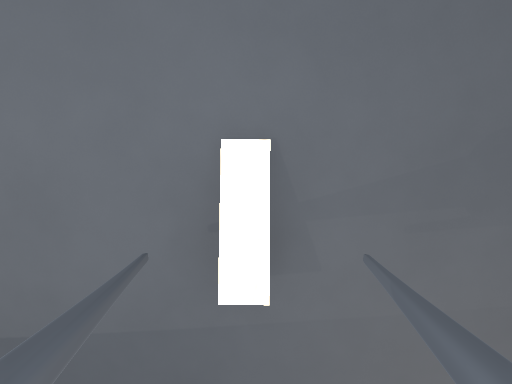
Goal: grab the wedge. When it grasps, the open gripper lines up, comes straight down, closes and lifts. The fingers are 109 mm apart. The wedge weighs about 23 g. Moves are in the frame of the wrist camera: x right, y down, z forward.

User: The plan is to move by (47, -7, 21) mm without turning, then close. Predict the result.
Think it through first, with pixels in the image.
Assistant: Open fingertips: (242, 236) and (430, 237)
Their height above the table: 6 mm
Way in: a finger hits the wedge at (239, 251).
Answer: A finger hits the wedge on the way in.

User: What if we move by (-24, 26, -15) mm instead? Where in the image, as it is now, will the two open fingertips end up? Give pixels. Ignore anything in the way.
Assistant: (82, 322) and (323, 323)

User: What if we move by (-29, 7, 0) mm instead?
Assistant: (90, 270) and (305, 271)

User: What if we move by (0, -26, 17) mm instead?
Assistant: (159, 204) and (351, 205)

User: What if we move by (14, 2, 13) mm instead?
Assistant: (182, 254) and (379, 255)
